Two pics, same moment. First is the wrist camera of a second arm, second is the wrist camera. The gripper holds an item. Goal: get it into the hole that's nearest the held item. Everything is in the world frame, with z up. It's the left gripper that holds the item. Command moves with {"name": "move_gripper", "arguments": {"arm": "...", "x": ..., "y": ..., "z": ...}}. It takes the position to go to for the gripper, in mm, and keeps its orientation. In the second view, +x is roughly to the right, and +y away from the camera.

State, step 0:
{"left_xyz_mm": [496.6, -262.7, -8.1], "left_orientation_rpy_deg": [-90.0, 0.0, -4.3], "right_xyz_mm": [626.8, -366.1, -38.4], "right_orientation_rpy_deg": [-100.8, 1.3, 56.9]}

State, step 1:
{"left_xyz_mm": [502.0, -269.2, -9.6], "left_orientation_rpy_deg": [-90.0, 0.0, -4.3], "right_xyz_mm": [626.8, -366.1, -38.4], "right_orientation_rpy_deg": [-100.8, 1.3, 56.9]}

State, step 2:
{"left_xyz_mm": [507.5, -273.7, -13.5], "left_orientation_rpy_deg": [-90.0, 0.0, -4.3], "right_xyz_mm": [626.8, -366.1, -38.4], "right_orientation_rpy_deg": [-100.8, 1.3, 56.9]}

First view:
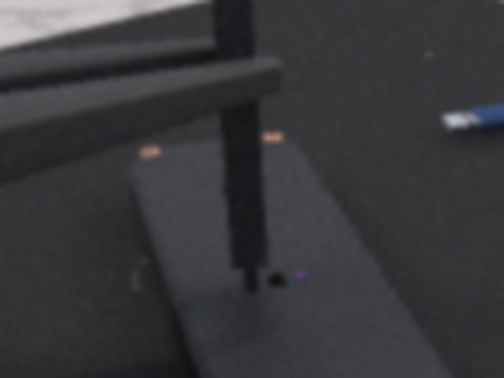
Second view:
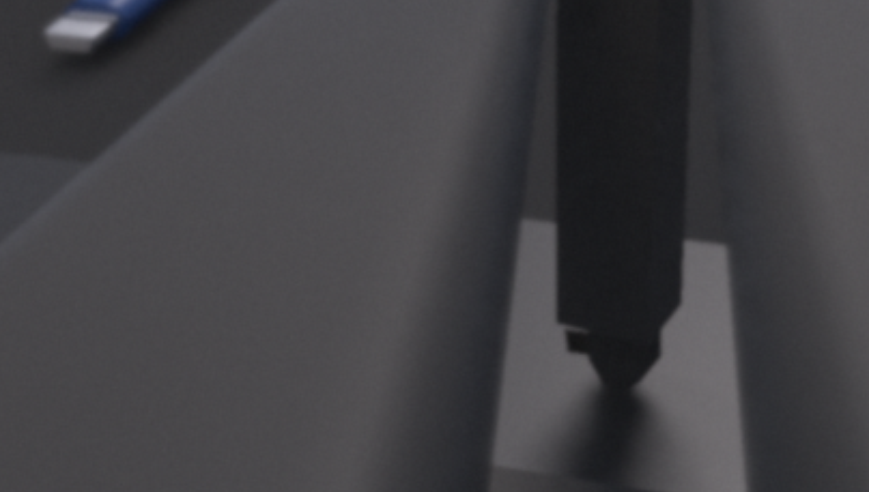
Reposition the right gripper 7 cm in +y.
{"name": "move_gripper", "arguments": {"arm": "right", "x": 626.8, "y": -296.1, "z": -38.4}}
